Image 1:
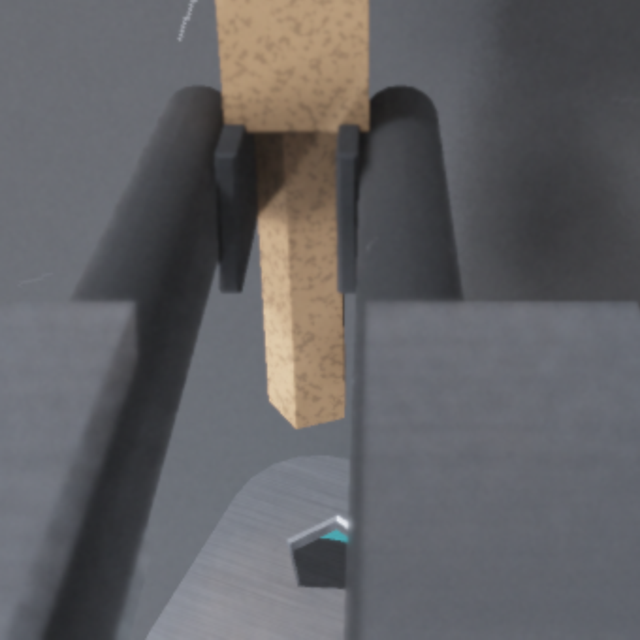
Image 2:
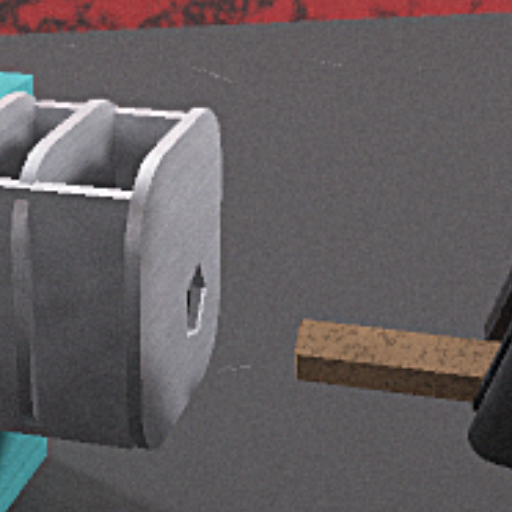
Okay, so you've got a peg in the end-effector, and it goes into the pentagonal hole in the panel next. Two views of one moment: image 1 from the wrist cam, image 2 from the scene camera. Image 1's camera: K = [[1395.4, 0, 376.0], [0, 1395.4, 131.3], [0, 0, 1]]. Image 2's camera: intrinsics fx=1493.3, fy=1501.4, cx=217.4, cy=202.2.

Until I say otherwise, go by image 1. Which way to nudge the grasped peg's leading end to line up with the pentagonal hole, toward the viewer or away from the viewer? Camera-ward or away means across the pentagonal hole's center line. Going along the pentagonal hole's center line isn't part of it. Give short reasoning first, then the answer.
Image 1: tip at [311, 402], pentagonal hole at [332, 555]
Image 2: tip at [299, 347], pentagonal hole at [195, 302]
Let g be the gap along the axis, d the offset away from image 1's camera, and s the offset to the right in image 1
s ≈ -2.1 mm
In image 1 it looks 18.7 mm out along the axis: 0.64 g + 0.77 d + 0.01 s = 18.7
In image 2 it looks 18.1 mm out along the axis: 0.97 g + 0.19 d - 0.16 s = 18.1
Solving: g = 16.2 mm, d = 10.9 mm
Answer: toward

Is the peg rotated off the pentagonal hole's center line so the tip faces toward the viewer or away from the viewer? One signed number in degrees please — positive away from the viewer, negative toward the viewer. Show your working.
Tip at [311, 402]
50 mm back along its center line: [299, 67]
If it were straight, that would be at [299, 67]
The difference has a component of 0.0 px toward the viewer
At about 4.77 px/mm, that's 0.0 / 4.77 = 0.0 mm
Its tail end leans asin(0.0 / 50) = 0° that way
Answer: 0

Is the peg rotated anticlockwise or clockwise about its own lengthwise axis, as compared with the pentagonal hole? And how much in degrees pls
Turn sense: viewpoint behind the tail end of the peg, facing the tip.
22° anticlockwise

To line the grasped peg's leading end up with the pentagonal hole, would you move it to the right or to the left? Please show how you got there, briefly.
Tip at [311, 402], pentagonal hole at [332, 555]
Gap along the axis ≈ 16.2 mm
Pushed straight in, it lands at [314, 490]
Its miss has a component of 15.9 px to the left
Scale that way ≈ 7.64 px/mm
Offset = 15.9 / 7.64 = 2.1 mm
Answer: right
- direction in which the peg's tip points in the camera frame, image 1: [0.00, 0.83, 0.55]
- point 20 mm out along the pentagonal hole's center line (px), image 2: [316, 316]
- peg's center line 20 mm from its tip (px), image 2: [420, 362]
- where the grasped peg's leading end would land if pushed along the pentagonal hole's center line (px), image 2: [205, 336]
